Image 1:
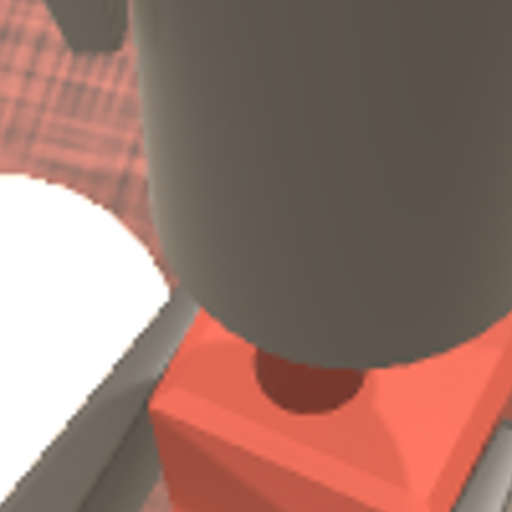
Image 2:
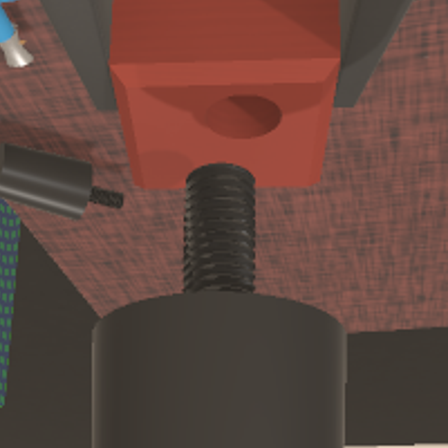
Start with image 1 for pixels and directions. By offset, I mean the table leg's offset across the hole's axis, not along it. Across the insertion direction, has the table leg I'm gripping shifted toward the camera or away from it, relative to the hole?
It has shifted away from the camera.

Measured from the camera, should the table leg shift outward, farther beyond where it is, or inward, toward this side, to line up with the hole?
Inward

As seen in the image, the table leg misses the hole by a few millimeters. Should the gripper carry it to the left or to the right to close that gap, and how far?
To the left, 4.3 mm

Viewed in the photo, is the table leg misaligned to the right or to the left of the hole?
Right

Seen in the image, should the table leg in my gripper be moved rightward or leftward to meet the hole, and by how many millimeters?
Leftward, 4.3 mm
